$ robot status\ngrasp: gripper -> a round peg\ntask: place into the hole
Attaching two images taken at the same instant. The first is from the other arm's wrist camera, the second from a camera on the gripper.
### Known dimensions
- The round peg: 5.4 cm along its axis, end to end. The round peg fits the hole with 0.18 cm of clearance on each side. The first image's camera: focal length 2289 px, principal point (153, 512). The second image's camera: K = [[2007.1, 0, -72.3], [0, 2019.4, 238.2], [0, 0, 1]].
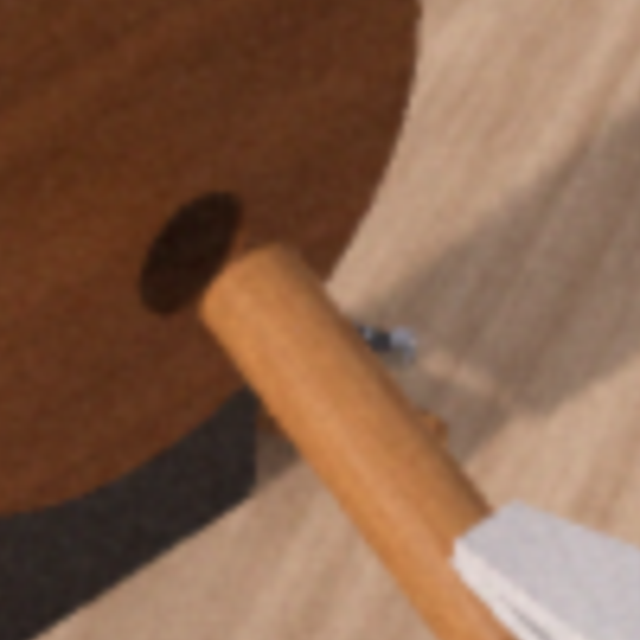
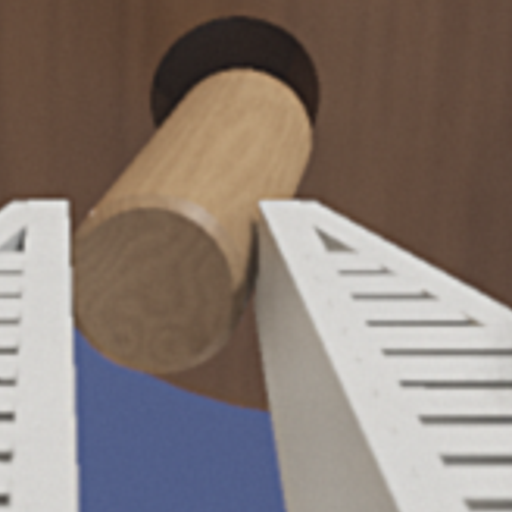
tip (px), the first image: (245, 280)
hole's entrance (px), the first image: (194, 253)
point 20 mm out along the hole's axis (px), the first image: (313, 348)
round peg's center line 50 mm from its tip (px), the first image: (504, 625)
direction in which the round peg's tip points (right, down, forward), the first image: [-0.52, -0.76, 0.38]
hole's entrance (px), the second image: (234, 98)
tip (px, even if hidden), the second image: (242, 137)
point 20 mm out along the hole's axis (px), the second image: (255, 169)
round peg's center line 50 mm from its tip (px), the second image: (159, 273)
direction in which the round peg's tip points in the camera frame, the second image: [0.26, -0.24, 0.93]
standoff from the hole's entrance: 7.2 mm
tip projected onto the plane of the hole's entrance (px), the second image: (235, 112)
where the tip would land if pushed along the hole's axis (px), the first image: (203, 247)
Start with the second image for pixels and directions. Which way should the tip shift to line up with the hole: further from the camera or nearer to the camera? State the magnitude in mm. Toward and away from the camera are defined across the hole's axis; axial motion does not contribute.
nearer, 1.5 mm
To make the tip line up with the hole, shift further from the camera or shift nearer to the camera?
nearer
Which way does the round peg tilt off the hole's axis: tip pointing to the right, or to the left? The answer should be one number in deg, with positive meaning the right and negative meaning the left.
9
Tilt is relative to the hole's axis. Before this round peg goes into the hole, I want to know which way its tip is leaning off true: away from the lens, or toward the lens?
Away from the lens
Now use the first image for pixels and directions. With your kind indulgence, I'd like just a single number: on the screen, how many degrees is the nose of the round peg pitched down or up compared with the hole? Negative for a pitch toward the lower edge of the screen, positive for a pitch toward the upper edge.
+14°
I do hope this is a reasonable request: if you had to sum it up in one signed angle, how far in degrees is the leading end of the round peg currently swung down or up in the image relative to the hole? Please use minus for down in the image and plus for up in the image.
+14°
